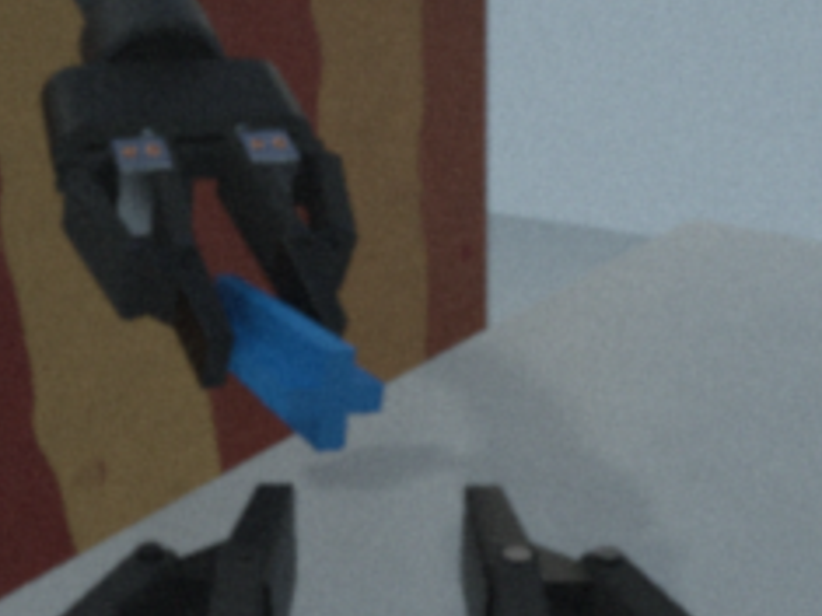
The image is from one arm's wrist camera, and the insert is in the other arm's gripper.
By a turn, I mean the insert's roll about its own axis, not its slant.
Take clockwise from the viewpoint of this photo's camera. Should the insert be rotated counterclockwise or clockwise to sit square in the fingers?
counterclockwise
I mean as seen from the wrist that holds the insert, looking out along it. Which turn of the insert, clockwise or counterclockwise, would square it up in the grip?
clockwise
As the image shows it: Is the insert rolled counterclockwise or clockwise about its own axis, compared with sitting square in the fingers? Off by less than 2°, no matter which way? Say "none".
clockwise
